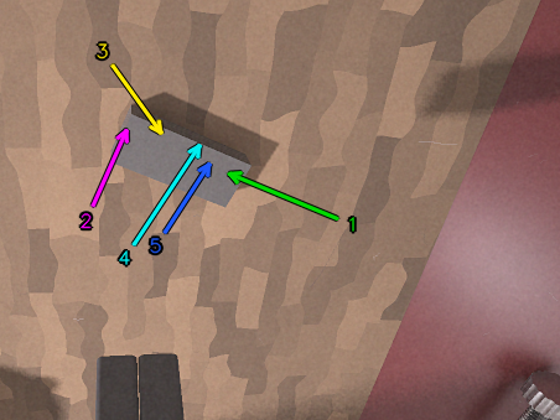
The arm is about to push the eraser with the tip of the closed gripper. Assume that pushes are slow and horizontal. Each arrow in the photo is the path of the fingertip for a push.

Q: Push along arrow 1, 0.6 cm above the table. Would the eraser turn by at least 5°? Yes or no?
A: No
